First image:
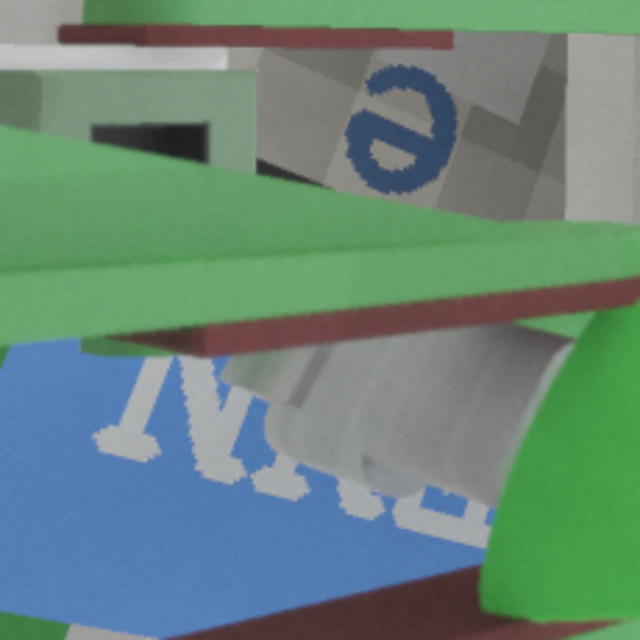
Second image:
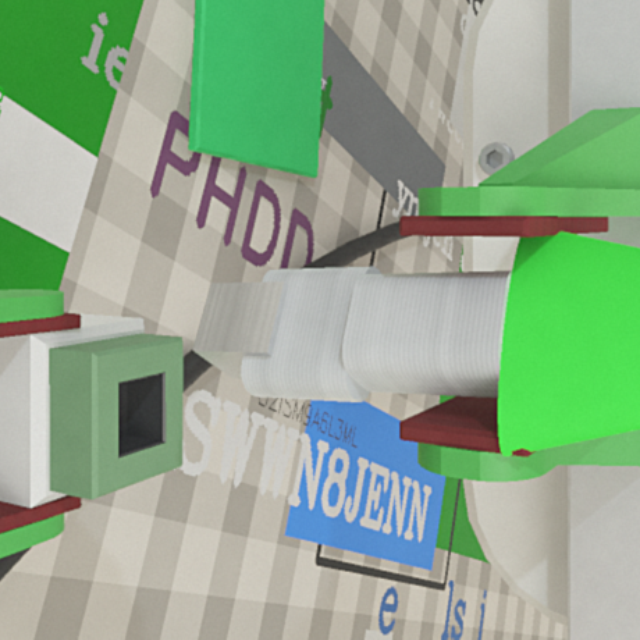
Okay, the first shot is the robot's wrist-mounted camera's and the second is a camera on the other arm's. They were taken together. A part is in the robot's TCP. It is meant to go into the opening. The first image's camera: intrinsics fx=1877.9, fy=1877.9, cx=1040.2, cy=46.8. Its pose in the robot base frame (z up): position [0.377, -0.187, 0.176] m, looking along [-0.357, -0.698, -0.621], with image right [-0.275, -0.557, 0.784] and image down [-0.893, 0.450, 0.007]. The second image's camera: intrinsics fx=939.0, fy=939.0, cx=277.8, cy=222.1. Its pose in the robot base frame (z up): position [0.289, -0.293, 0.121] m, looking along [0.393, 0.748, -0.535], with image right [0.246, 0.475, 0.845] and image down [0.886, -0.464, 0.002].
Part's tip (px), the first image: (289, 347)
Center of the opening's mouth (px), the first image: (151, 182)
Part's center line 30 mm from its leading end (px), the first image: (594, 442)
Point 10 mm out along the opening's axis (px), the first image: (229, 191)
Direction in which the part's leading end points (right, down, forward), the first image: [-0.77, -0.06, 0.63]
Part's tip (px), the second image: (219, 331)
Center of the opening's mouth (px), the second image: (142, 413)
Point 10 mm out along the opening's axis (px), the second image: (221, 424)
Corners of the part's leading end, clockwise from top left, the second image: (209, 283), (246, 313), (229, 378), (190, 350)
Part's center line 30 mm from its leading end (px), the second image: (532, 334)
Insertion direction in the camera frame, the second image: [-0.85, 0.00, 0.52]
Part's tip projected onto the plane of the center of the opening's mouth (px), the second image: (123, 323)
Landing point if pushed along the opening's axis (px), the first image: (194, 328)
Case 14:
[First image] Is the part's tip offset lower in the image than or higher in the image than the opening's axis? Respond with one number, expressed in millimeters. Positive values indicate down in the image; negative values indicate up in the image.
9
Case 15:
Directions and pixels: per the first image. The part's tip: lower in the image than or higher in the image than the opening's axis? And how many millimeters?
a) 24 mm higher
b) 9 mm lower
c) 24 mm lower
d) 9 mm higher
b
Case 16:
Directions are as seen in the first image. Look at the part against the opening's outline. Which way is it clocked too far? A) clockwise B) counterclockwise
A
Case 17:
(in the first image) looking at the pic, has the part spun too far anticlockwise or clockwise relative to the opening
clockwise
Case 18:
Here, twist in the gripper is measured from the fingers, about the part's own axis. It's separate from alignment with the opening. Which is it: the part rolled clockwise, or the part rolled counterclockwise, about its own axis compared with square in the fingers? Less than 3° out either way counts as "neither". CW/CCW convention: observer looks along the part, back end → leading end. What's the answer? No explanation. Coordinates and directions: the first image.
Clockwise
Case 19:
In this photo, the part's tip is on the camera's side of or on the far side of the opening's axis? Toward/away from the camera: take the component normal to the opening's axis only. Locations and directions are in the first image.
Far side
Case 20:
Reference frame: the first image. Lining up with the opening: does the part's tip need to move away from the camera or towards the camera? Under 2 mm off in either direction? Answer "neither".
Towards
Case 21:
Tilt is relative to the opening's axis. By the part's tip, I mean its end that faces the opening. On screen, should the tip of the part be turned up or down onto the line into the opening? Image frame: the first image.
down
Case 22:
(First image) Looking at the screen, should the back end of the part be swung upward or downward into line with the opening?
upward
